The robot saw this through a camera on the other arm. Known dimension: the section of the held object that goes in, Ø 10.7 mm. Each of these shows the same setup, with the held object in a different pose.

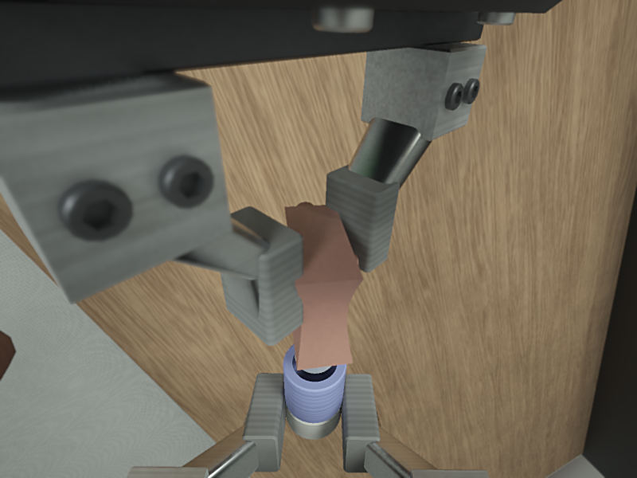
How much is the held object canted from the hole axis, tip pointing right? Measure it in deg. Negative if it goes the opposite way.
0.0
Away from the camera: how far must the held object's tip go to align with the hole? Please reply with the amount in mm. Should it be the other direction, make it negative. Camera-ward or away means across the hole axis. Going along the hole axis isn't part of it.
0.0
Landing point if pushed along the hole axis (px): (314,361)
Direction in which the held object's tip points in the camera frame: [-0.04, 0.82, 0.57]

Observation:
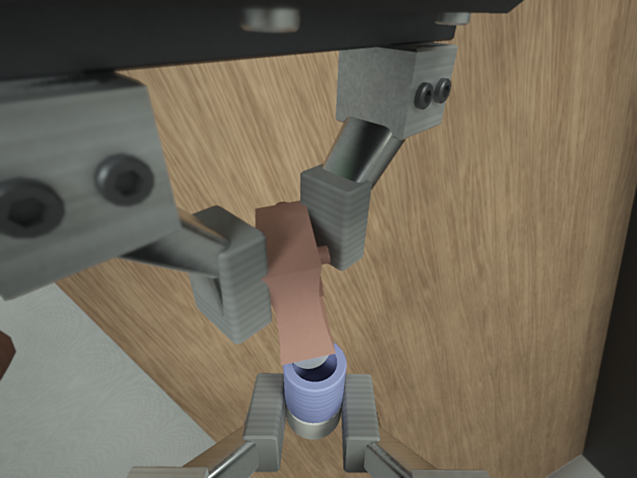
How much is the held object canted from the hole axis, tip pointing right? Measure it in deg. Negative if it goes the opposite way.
8.8
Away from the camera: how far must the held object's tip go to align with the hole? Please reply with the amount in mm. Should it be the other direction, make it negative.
-1.2
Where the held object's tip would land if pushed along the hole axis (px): (310,357)
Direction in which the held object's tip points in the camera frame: [0.12, 0.82, 0.56]

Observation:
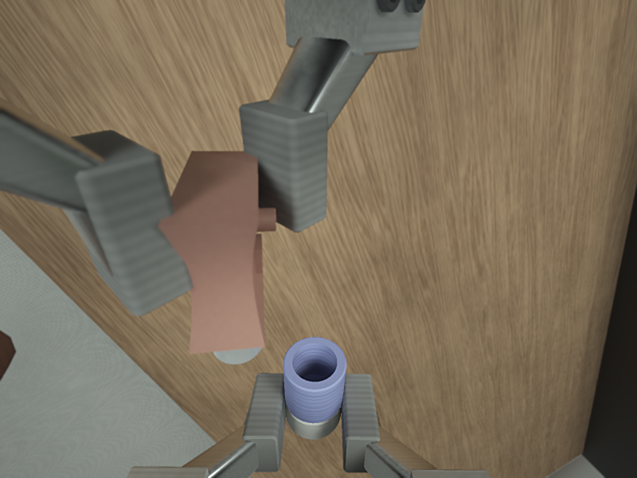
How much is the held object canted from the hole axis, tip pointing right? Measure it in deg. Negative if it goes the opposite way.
-1.7
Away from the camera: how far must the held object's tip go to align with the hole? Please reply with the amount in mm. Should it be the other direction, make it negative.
6.3
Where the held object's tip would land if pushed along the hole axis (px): (246,391)
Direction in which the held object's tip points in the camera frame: [-0.06, 0.83, 0.55]

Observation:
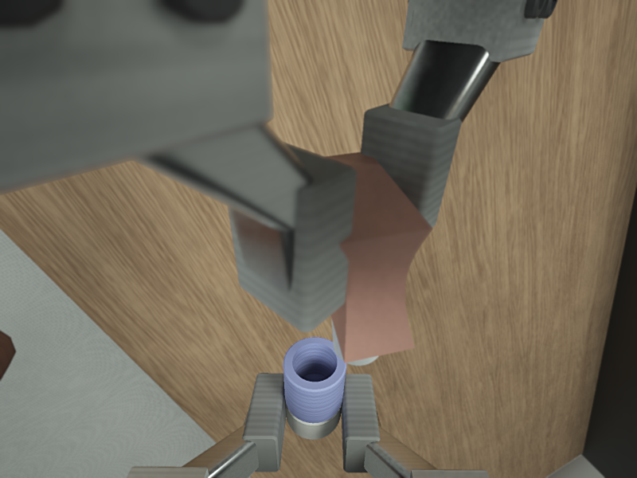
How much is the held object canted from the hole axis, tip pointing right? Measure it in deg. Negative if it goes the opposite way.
5.2
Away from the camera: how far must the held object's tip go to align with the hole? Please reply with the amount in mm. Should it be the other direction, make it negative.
8.1
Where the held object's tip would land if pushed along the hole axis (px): (351,393)
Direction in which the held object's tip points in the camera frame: [0.05, 0.81, 0.59]

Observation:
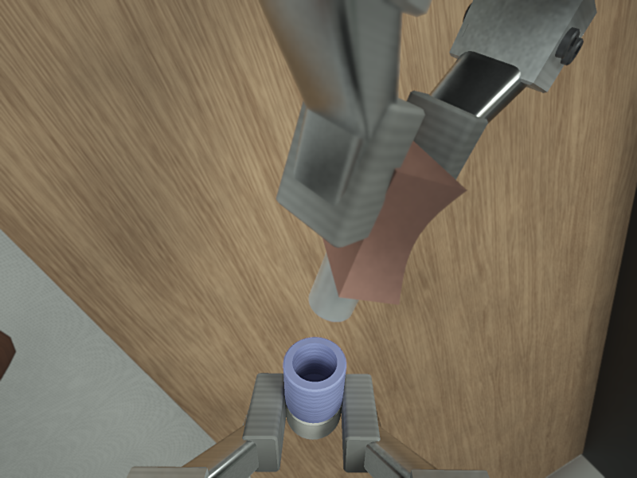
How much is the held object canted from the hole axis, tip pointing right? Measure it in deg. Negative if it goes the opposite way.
-16.2
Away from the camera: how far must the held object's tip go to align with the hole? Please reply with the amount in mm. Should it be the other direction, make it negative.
1.2
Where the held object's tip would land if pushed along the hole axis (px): (326,365)
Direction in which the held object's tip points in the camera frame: [-0.32, 0.80, 0.50]
